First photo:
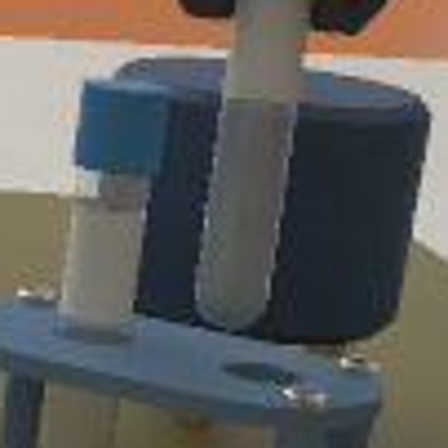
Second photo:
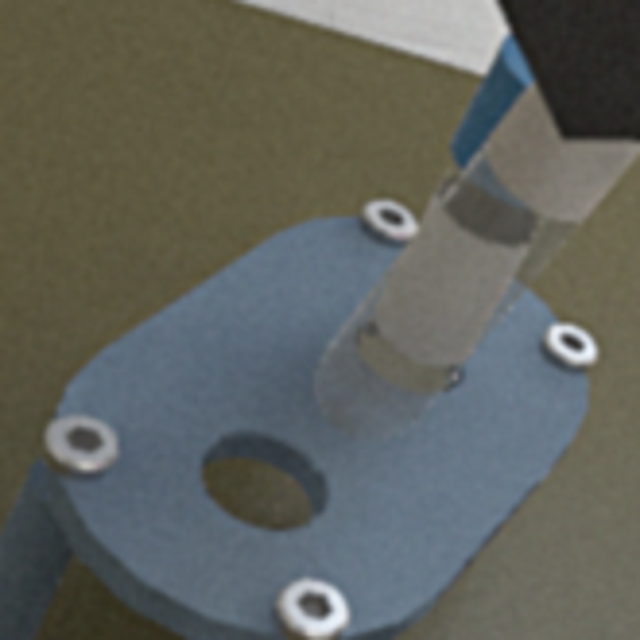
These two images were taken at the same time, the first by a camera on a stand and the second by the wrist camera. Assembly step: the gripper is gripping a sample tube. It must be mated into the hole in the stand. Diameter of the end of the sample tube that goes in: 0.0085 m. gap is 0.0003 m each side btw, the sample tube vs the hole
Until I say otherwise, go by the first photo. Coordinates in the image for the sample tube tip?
(226, 328)
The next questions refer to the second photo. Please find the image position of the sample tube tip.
(346, 418)
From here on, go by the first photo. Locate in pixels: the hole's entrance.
(264, 372)
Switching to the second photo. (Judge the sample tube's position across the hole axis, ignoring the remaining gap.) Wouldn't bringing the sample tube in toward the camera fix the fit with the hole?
Yes
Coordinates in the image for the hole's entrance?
(264, 480)
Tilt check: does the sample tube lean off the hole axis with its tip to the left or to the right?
Left
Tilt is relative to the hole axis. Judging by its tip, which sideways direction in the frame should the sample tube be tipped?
Right
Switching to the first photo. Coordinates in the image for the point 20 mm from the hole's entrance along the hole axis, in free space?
(291, 200)
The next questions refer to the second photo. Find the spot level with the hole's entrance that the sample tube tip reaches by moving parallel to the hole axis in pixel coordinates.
(326, 454)
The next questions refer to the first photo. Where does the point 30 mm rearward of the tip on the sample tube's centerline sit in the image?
(265, 65)
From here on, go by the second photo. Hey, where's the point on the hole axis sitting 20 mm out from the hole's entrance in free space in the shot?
(370, 274)
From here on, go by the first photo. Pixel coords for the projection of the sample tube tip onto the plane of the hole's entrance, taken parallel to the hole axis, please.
(221, 359)
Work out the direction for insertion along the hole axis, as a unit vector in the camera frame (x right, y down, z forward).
[-0.09, 0.93, 0.35]
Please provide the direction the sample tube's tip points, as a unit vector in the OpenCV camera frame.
[-0.12, 0.97, 0.20]
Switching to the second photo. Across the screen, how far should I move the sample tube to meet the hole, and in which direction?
3.1 mm to the left
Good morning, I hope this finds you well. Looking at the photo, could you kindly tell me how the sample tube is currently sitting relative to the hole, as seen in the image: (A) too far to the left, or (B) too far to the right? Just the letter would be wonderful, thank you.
B
